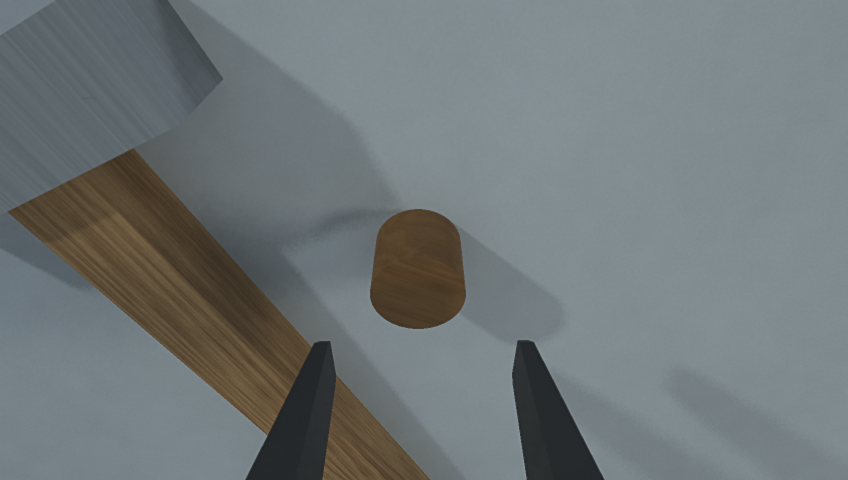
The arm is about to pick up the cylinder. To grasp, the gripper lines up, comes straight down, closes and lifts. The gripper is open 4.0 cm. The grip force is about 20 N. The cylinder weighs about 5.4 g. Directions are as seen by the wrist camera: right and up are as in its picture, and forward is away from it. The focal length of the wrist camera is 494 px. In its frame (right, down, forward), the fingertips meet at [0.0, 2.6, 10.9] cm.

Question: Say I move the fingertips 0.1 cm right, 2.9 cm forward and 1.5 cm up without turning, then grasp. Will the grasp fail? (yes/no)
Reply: no
